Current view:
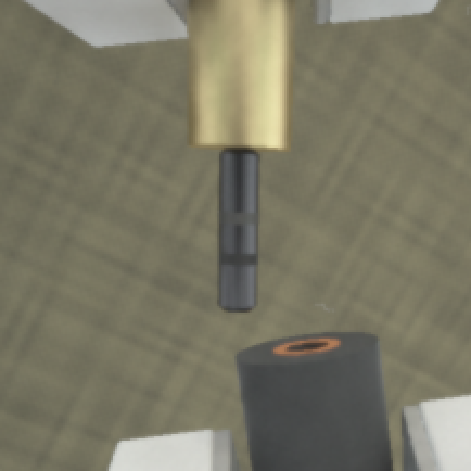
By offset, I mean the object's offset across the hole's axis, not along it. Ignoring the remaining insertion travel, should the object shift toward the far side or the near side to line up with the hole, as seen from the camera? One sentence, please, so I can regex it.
It should shift toward the far side.
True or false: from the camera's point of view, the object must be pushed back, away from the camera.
True
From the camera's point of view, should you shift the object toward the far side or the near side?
The far side
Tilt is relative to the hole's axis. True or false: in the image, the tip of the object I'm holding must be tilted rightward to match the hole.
True
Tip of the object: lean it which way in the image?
Right
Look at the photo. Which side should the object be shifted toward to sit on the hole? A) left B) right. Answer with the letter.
B
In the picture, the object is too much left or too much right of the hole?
Too much left
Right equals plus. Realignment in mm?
6 mm
